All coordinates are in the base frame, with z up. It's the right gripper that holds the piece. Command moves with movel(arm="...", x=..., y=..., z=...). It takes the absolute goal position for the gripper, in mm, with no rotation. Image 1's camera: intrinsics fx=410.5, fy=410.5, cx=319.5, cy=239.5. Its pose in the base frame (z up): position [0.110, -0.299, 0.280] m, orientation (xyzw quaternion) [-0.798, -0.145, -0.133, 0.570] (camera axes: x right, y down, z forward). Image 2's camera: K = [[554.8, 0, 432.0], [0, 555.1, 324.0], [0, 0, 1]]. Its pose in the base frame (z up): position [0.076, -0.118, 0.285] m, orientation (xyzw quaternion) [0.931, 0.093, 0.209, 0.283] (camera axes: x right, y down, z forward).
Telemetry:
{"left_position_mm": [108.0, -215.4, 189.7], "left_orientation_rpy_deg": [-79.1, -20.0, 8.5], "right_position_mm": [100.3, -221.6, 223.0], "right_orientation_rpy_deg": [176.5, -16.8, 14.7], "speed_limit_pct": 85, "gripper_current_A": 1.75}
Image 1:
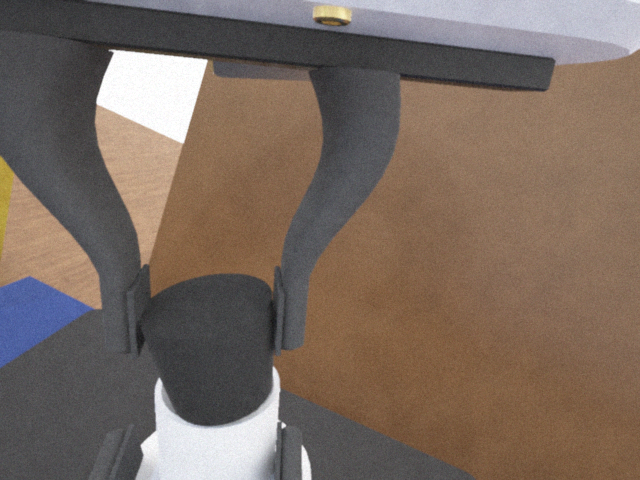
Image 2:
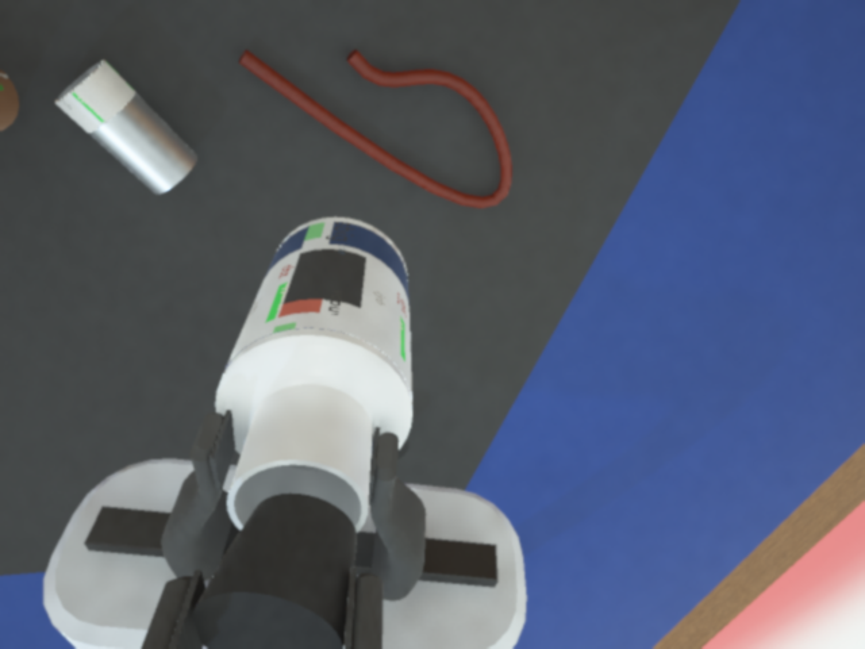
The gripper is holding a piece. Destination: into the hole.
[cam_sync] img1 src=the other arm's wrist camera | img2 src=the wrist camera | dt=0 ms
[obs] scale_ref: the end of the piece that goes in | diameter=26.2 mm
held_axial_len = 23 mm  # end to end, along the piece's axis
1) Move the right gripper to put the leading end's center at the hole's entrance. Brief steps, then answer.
Now at [100.3, -221.6, 223.0]
Move by [-1.6, 4.0, -2.5]
x: 100.3 - 1.6 = 98.7
y: -221.6 + 4.0 = -217.6
z: 223.0 - 2.5 = 220.5
=> movel(arm="right", x=98.7, y=-217.6, z=220.5)
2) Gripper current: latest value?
1.75 A
